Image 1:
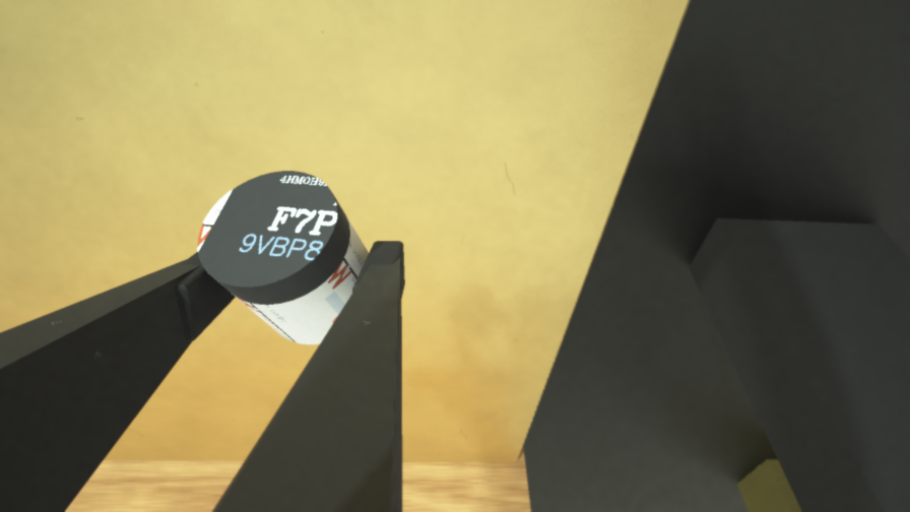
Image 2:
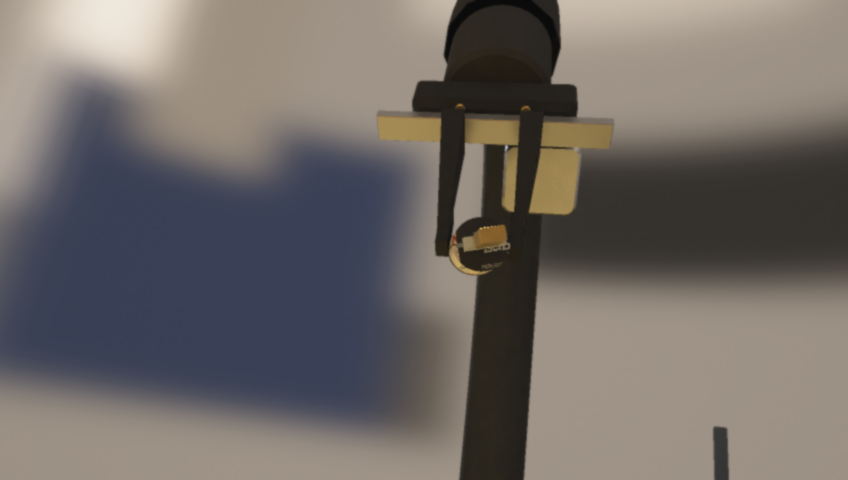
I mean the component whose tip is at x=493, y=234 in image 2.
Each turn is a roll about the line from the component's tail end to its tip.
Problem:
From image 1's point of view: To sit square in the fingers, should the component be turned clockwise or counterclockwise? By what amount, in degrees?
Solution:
13.2 degrees counterclockwise

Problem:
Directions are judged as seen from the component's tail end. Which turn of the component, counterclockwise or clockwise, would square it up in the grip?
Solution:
Counterclockwise

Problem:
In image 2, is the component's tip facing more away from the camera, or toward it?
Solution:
Toward
